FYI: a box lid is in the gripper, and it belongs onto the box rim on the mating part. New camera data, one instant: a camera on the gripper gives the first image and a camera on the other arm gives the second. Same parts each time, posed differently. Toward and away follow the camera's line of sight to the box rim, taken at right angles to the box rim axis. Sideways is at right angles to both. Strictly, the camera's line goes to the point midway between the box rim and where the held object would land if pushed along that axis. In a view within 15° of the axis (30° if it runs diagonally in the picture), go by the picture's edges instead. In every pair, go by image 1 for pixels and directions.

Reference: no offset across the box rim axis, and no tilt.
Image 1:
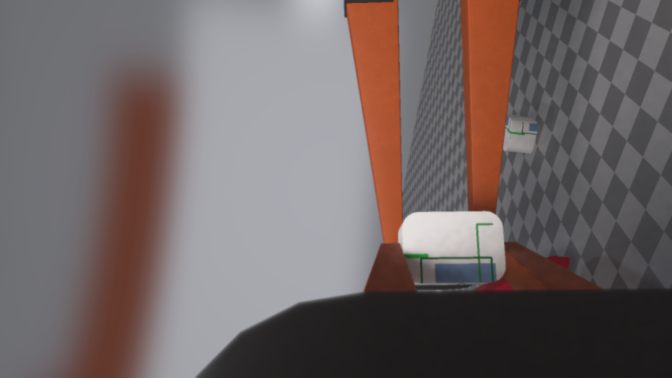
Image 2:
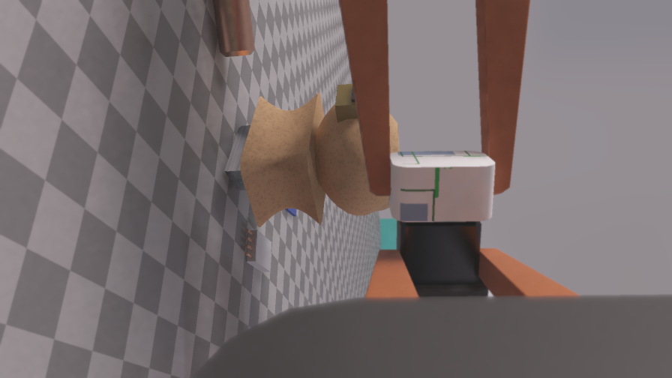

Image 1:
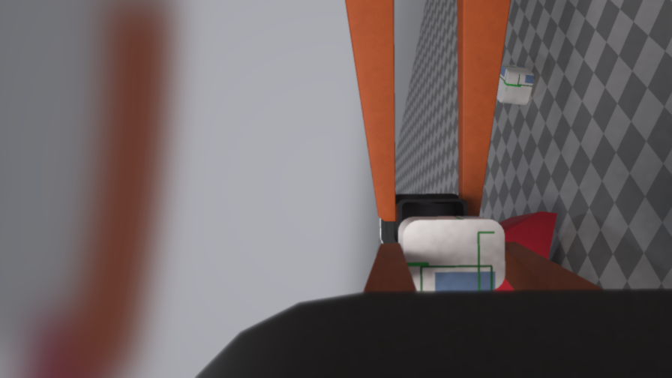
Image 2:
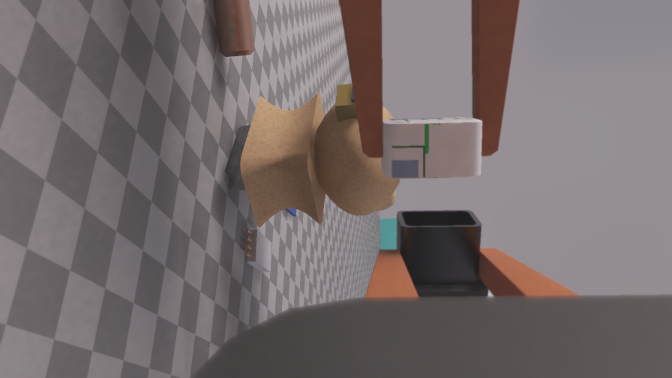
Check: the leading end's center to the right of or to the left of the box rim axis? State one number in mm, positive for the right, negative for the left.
2
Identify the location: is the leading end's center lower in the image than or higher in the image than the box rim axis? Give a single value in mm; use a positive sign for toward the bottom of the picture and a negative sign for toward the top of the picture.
9
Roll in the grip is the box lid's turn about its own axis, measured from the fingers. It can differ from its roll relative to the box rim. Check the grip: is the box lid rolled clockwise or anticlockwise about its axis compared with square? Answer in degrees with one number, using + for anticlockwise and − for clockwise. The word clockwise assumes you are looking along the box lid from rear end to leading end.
0
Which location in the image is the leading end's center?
(444, 248)
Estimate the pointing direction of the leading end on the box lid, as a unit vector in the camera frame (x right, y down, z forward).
[0.02, -0.01, 1.00]

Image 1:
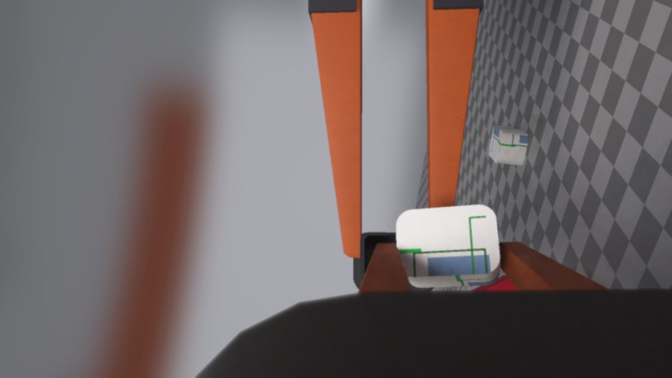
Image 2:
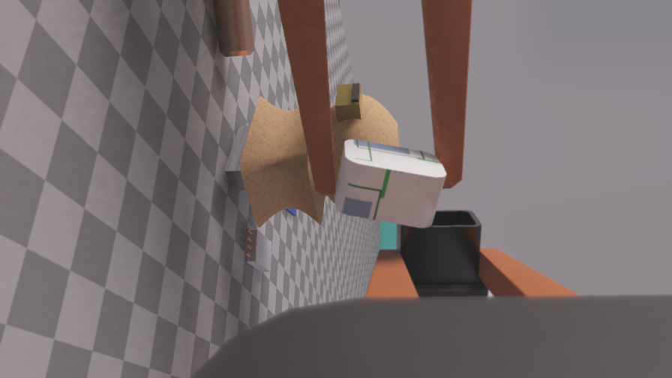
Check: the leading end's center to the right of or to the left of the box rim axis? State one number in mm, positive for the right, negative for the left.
17
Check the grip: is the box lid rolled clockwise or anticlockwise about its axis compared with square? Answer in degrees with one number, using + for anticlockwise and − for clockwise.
-1
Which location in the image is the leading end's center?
(451, 254)
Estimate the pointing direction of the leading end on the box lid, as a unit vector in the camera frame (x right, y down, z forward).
[0.27, 0.35, 0.89]

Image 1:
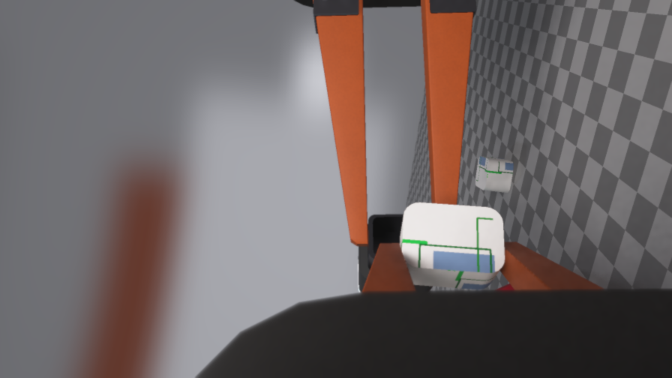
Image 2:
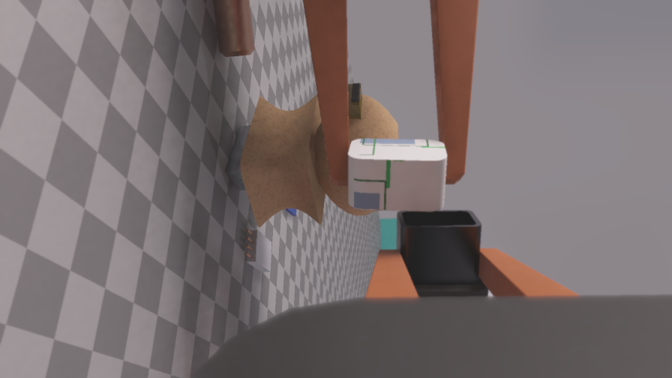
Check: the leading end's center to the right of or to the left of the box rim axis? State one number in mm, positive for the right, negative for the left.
14
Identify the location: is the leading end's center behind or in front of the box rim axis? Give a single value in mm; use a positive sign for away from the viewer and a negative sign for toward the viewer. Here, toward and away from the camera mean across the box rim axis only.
-2
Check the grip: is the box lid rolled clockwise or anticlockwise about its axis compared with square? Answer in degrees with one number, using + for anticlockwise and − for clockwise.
-5
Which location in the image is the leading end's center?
(445, 256)
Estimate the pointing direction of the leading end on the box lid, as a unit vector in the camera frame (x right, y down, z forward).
[0.04, 0.46, 0.89]

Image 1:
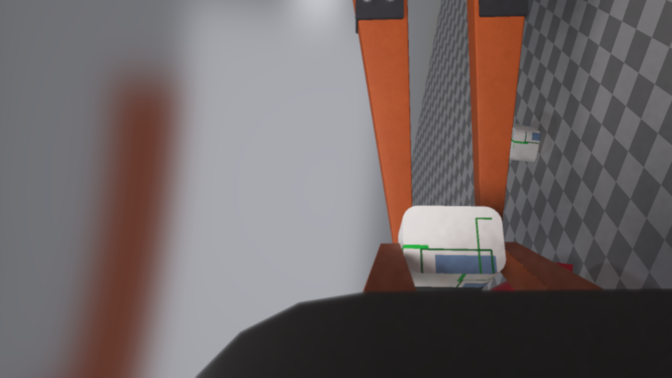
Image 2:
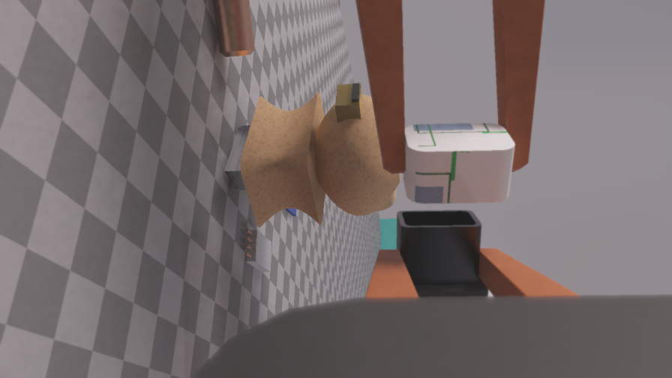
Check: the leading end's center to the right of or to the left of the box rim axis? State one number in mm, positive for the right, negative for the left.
-4
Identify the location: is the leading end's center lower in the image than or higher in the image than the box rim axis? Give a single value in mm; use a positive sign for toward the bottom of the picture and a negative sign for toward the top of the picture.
-1
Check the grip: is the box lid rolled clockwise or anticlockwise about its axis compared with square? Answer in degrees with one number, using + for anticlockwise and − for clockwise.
-1
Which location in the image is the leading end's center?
(444, 255)
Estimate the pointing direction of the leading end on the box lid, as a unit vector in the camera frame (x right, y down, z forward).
[0.02, 0.40, 0.92]

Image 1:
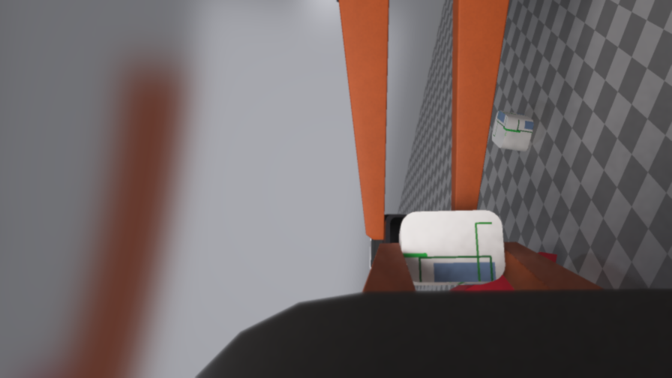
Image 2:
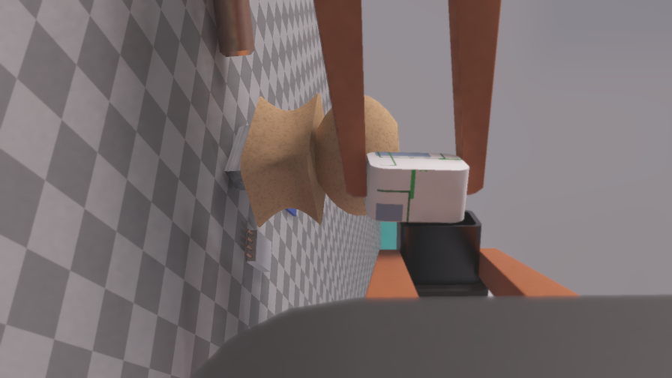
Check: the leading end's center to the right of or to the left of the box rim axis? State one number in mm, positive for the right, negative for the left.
7
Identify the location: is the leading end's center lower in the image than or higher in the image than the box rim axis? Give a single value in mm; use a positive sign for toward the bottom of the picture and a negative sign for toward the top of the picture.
4
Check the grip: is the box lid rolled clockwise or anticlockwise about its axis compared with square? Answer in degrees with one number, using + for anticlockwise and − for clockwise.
0
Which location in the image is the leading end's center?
(445, 252)
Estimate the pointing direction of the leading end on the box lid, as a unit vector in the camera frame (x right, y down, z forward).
[0.08, 0.22, 0.97]
